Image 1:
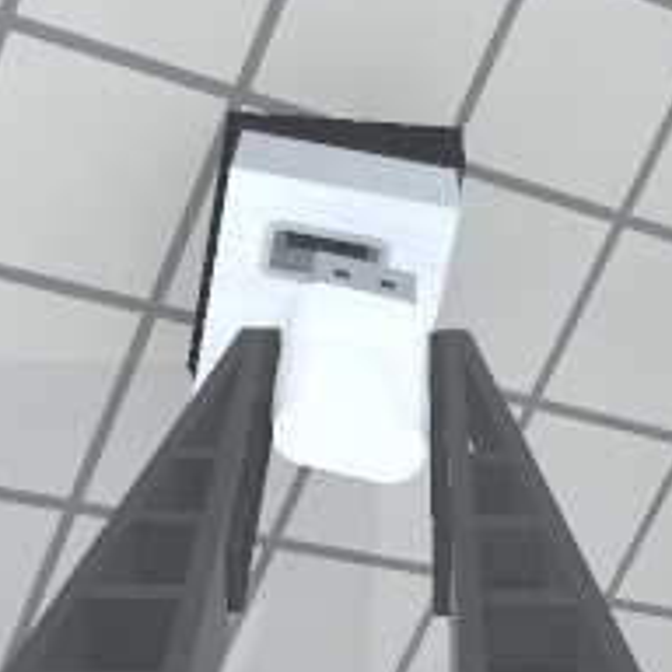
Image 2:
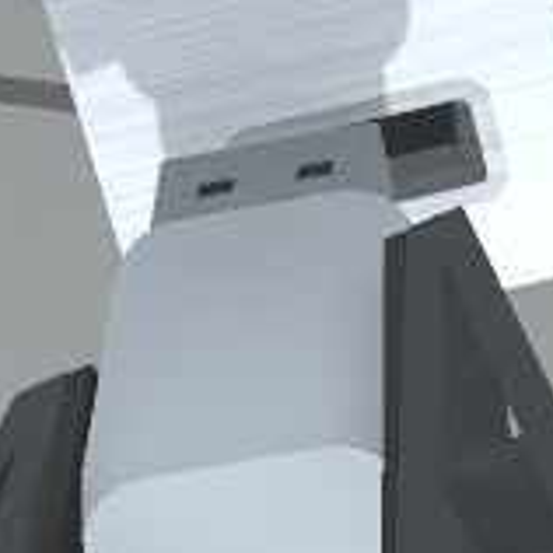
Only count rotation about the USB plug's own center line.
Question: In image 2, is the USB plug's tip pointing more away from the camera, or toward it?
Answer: away

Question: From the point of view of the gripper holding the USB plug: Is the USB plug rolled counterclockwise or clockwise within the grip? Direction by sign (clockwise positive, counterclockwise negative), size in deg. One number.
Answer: 14
